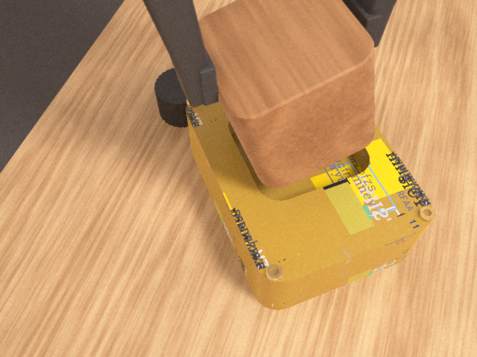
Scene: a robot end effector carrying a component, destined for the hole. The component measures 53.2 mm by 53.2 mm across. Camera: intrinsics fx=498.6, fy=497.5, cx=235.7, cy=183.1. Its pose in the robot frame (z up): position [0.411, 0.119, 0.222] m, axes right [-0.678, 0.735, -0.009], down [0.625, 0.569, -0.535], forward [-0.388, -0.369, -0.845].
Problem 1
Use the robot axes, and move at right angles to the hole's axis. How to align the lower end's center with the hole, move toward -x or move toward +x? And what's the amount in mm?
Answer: -x, 2.4 mm
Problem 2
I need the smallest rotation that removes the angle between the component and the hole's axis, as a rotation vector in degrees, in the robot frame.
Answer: [-7, -13, 0]
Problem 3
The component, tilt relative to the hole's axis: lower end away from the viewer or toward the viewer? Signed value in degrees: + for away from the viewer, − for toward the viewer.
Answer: 8
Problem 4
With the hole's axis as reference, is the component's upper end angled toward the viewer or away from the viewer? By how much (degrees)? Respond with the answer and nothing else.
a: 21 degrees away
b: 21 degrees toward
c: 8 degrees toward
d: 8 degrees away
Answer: c
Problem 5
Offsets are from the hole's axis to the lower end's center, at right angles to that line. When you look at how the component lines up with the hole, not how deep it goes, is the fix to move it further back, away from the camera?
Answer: Yes
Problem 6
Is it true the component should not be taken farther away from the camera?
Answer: No
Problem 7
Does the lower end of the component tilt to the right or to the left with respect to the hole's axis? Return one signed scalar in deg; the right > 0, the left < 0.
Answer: 12
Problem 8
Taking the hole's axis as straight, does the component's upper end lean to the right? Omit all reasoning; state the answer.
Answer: No
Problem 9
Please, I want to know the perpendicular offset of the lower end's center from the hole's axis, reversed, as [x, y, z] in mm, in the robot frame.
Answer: [-2.4, -0.3, 0.0]
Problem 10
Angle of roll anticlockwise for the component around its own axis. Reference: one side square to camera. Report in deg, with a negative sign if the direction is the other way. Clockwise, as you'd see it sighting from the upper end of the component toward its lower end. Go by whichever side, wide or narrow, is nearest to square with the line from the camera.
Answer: 14
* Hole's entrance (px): (297, 140)
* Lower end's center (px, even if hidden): (297, 122)
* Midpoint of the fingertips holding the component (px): (280, 62)
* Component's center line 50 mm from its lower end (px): (278, 45)
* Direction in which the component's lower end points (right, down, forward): [0.24, 0.44, 0.86]
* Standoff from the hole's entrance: 16.0 mm
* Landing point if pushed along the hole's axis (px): (294, 144)
